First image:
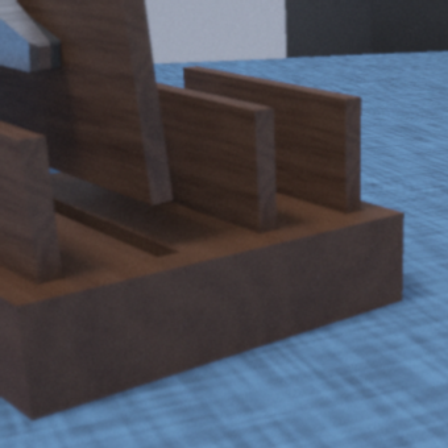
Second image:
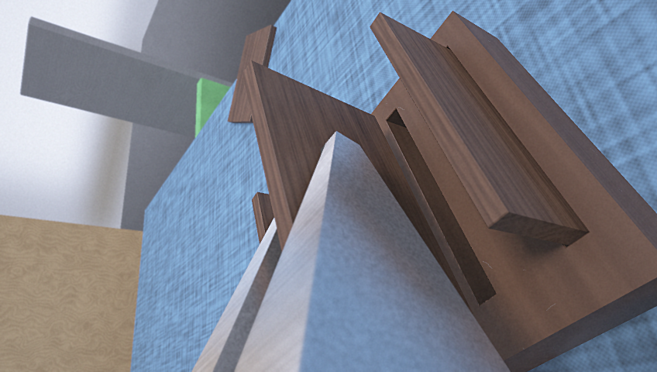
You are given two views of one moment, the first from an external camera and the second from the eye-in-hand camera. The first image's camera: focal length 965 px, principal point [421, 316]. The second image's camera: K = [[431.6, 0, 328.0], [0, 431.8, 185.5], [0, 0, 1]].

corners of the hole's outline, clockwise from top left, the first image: [11, 192], [32, 189], [181, 251], [157, 257]
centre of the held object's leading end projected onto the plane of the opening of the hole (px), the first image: [86, 214]
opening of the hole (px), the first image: [88, 219]
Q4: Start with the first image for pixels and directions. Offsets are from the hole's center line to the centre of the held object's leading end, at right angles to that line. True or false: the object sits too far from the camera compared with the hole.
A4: True
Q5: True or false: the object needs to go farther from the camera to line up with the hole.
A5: False
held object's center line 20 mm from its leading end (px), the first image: [65, 79]
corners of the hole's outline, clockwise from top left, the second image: [395, 108], [495, 293], [478, 305], [385, 120]
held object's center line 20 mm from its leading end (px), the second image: [350, 184]
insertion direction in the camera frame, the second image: [0.81, 0.18, 0.55]
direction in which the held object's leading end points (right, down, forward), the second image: [0.78, 0.23, 0.59]
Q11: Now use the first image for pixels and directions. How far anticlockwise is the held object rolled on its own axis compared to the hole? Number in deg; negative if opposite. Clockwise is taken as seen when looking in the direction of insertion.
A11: 1
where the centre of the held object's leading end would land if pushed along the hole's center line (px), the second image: [432, 207]
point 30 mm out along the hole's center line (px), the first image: [73, 74]
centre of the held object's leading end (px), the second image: [409, 202]
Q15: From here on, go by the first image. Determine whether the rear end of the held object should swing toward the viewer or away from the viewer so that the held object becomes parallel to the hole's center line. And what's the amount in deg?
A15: away, 2°
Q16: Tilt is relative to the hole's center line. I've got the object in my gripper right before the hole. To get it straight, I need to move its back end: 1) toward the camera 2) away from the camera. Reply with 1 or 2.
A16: 2
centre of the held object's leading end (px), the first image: [82, 174]
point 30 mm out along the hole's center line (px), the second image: [341, 168]
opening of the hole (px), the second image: [430, 191]
